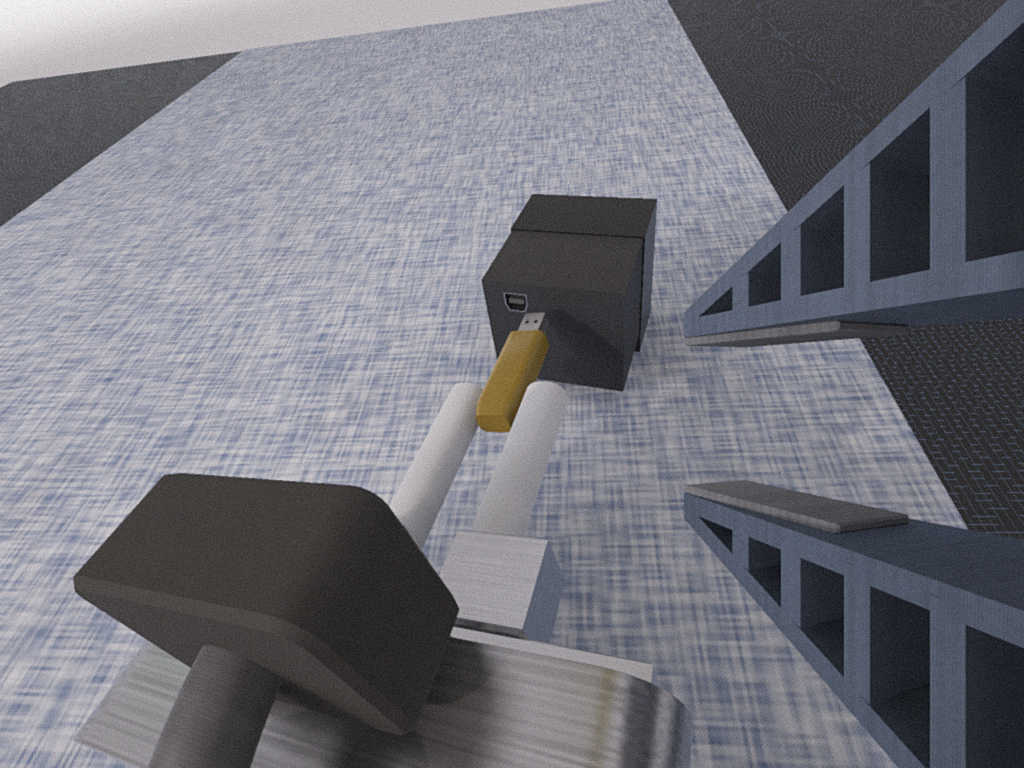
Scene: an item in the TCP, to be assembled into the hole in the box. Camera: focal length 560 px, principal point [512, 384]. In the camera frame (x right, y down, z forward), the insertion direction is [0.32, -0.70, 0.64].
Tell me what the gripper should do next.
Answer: Tilt the item's back end 2° away from the camera, pivoting on its leading end. Turn it 10° clockwise, as seen from its back end. Shift the item 10.7 mm left and 4.5 mm away from the camera. Then guide it straight in.
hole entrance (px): [516, 302]
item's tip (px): [538, 320]
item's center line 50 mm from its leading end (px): [497, 415]
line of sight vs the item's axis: 41°
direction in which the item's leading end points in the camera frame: [0.29, -0.68, 0.67]
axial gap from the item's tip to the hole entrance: 8.4 mm
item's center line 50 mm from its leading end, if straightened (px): [492, 417]
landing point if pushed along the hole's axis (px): [544, 307]
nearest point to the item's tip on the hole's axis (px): [509, 315]
